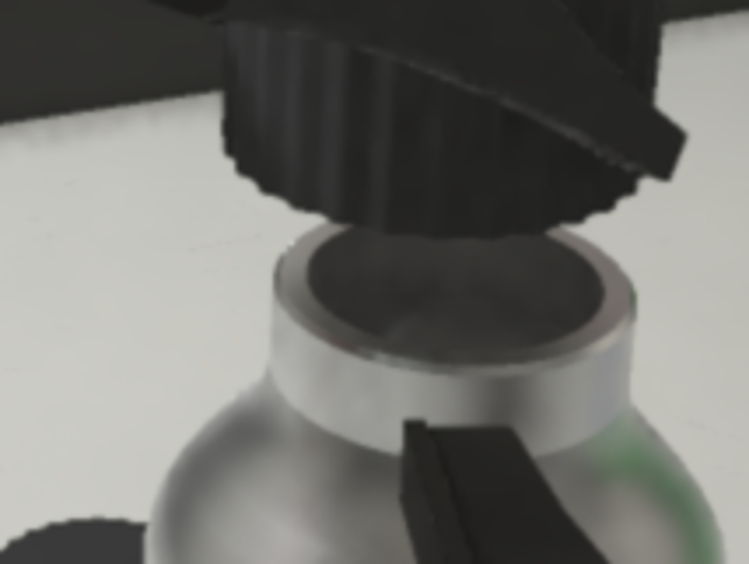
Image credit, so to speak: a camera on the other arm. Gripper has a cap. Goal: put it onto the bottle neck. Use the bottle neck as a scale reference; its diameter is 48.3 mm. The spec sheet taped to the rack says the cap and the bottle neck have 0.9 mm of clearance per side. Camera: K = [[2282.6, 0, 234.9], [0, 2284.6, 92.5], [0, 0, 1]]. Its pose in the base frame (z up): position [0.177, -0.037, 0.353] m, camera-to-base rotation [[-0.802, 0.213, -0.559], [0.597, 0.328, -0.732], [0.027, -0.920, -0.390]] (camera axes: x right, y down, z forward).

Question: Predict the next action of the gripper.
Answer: Shift the cap 4.0 mm right and 2.7 mm closer to the camera. Then push it straight on.
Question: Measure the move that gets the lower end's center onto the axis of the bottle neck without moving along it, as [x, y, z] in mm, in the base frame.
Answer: [-1.0, 4.7, 0.0]
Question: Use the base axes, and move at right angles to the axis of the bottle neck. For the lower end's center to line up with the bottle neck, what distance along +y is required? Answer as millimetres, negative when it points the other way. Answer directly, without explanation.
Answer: 4.7
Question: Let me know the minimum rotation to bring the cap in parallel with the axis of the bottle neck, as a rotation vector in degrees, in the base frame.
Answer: [0, 0, 0]
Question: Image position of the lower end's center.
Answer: [433, 144]
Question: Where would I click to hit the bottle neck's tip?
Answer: [454, 278]
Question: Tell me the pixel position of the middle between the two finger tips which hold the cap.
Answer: [444, 81]
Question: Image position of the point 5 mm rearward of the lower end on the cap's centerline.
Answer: [435, 109]
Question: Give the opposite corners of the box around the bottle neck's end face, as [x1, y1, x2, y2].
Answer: [280, 203, 629, 366]
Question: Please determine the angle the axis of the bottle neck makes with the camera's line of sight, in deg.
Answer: 63
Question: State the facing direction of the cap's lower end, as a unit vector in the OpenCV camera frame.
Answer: [-0.03, 0.92, 0.39]
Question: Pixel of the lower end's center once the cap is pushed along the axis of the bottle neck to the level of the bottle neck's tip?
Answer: [425, 267]
